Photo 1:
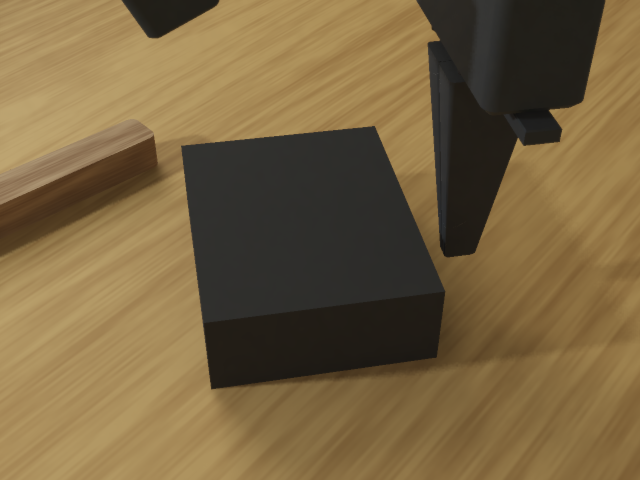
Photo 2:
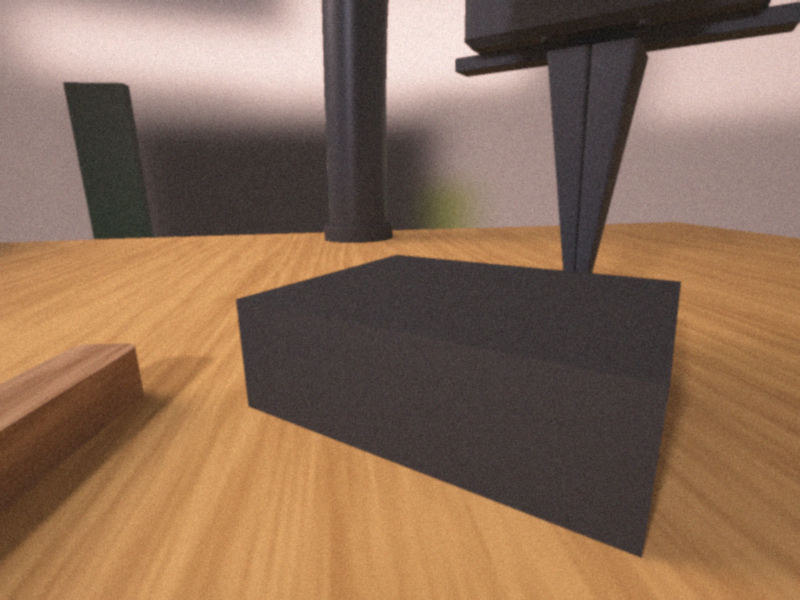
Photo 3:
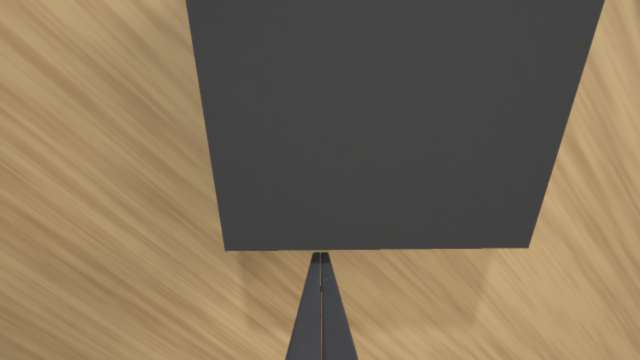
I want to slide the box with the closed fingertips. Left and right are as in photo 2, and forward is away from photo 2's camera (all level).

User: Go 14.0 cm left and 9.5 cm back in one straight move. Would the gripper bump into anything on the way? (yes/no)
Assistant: yes
